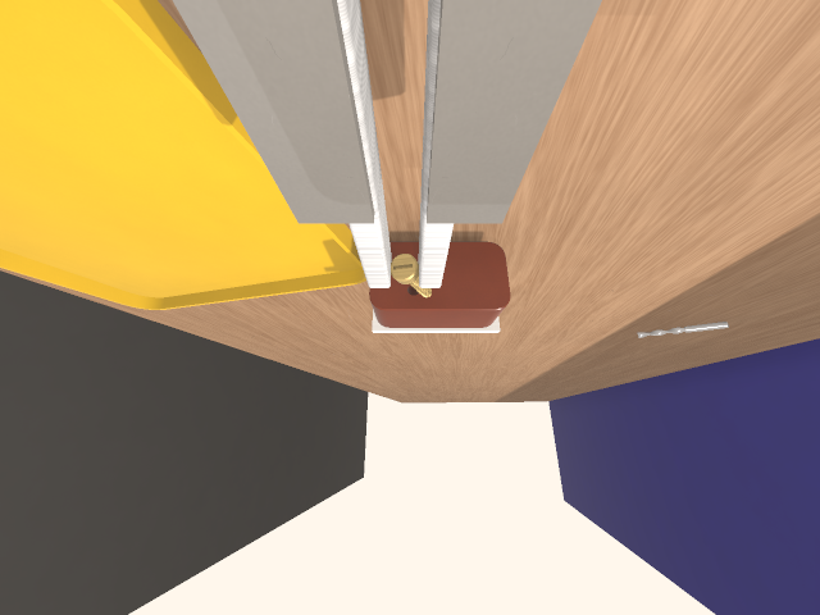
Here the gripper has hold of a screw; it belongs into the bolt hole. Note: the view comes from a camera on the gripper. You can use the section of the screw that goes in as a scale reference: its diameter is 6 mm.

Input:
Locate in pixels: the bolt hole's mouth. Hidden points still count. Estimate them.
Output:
(413, 289)

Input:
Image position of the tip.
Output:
(426, 292)

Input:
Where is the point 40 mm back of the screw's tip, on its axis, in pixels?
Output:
(403, 267)

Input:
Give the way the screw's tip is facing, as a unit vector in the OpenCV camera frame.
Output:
[0.27, 0.21, 0.94]

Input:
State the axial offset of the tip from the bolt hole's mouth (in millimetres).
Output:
2.0 mm

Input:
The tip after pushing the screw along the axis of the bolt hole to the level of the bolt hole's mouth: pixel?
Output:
(426, 293)

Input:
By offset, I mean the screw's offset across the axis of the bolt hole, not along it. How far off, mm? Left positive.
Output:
-6.8 mm

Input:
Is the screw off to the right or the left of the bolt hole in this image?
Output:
The right

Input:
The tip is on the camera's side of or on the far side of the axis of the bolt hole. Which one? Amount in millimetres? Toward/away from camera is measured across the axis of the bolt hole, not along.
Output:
camera's side, 1.9 mm

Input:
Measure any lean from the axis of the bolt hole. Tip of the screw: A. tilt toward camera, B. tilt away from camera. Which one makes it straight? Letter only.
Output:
A

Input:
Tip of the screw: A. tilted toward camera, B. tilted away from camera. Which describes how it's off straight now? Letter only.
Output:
B

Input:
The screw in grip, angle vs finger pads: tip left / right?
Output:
right

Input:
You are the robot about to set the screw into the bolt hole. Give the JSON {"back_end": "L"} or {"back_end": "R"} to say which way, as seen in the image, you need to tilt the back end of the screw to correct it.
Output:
{"back_end": "R"}
